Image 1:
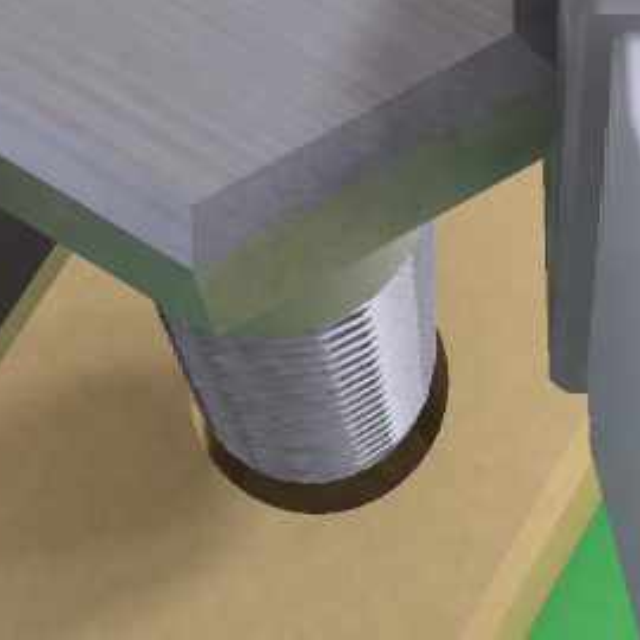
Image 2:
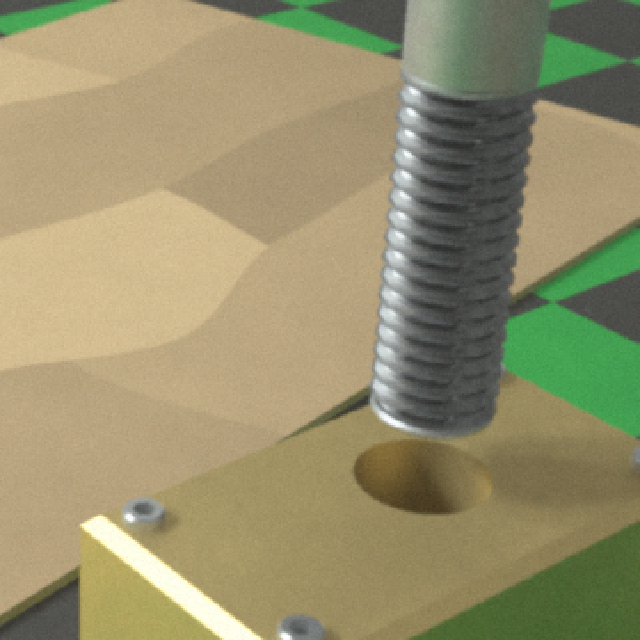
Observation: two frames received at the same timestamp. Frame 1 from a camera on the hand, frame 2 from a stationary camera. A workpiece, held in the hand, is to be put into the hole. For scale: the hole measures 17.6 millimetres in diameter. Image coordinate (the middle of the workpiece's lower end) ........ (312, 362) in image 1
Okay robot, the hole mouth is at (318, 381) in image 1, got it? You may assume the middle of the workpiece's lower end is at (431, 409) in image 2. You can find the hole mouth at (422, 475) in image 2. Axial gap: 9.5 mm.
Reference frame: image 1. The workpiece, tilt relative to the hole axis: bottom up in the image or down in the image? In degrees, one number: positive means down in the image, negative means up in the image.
0
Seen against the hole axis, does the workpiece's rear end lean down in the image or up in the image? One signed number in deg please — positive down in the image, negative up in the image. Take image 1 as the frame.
0
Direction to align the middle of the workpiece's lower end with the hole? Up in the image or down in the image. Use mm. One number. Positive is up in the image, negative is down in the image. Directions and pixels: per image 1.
+0.7
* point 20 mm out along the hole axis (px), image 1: (306, 315)
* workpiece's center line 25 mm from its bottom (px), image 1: (293, 271)
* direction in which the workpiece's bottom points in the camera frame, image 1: [-0.01, 0.41, 0.91]
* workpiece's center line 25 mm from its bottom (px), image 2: (452, 228)
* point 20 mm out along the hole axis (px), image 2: (438, 337)
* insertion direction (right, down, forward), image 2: [-0.01, 0.89, 0.46]
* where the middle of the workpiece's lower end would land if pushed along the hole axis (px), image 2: (424, 473)
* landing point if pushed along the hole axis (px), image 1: (318, 391)
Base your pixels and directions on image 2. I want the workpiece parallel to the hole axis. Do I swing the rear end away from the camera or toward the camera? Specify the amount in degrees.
0 degrees
